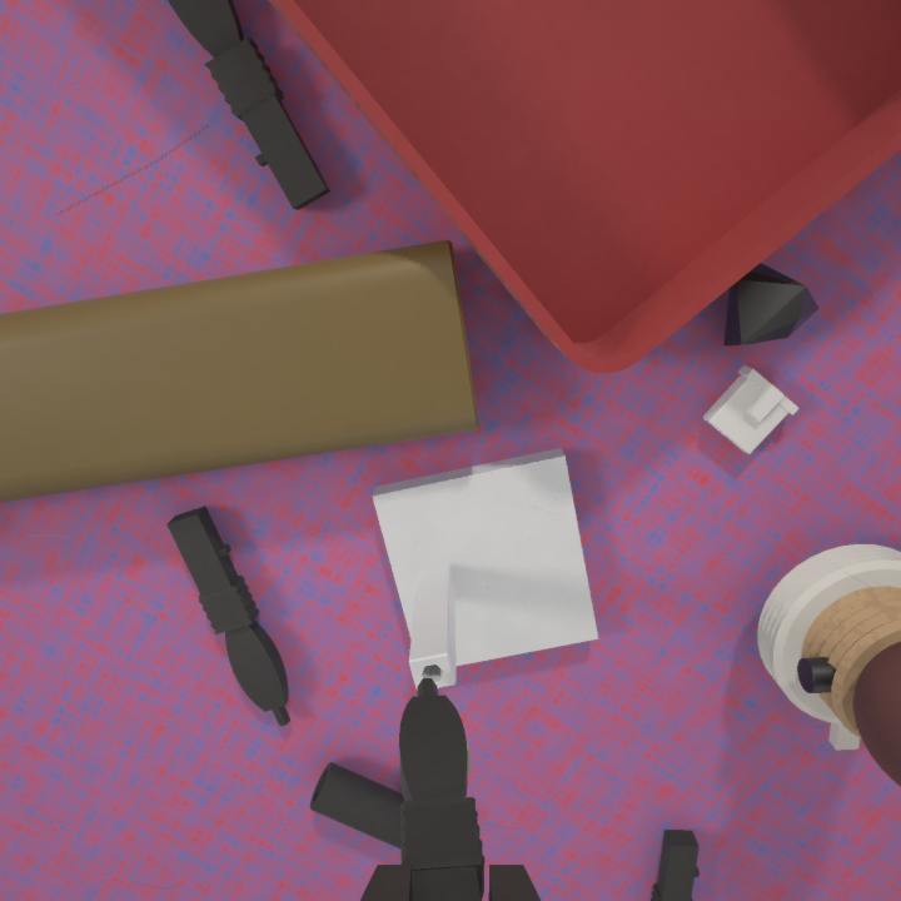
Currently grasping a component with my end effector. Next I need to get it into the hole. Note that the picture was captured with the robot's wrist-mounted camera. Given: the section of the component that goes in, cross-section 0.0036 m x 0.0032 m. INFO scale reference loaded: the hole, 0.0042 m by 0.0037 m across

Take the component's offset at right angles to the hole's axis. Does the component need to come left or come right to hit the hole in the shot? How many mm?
Right, 0.9 mm
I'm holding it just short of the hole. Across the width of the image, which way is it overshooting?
To the left.
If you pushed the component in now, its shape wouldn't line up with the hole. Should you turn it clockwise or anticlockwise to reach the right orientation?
Turn it anticlockwise.
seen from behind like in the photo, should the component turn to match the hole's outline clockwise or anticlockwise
anticlockwise
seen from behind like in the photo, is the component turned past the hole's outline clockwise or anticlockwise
clockwise
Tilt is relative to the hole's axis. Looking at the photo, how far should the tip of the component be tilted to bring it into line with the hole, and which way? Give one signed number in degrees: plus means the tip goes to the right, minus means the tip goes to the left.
5°
